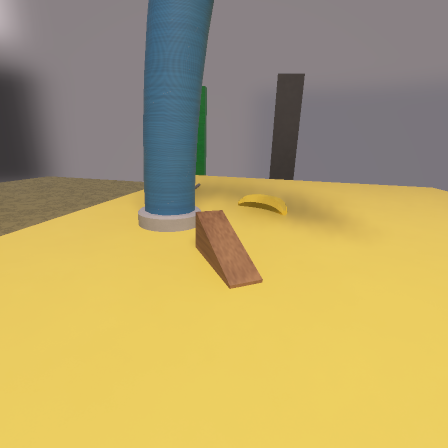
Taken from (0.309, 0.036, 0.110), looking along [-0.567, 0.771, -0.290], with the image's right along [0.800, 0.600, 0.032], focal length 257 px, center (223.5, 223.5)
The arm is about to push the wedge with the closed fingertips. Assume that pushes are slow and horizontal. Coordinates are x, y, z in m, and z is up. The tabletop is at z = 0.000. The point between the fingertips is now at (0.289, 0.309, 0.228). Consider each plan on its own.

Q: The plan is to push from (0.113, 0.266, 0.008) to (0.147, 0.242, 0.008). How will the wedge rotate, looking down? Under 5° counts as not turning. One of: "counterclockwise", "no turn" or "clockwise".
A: no turn

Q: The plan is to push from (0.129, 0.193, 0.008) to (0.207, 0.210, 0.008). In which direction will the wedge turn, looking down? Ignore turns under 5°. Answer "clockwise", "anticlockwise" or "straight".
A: anticlockwise

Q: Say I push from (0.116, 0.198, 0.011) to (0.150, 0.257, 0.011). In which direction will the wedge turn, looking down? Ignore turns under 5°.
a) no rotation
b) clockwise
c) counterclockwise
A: b
